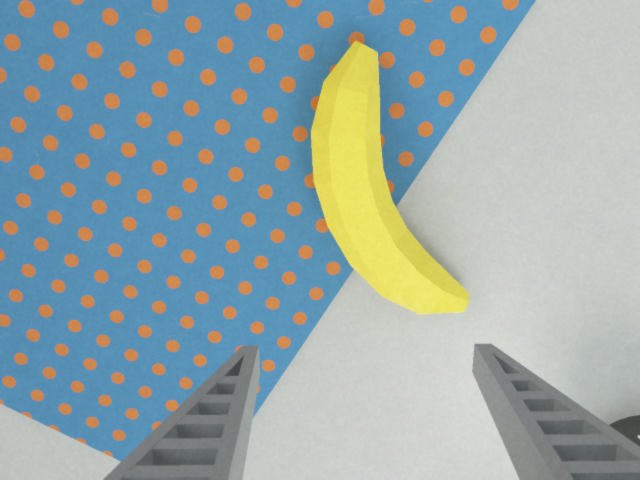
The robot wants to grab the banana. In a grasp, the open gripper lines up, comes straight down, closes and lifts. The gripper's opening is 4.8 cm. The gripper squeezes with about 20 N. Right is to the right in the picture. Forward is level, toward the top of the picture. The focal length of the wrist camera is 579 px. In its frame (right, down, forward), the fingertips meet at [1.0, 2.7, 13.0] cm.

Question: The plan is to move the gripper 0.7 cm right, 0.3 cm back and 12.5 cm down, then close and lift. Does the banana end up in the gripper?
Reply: No
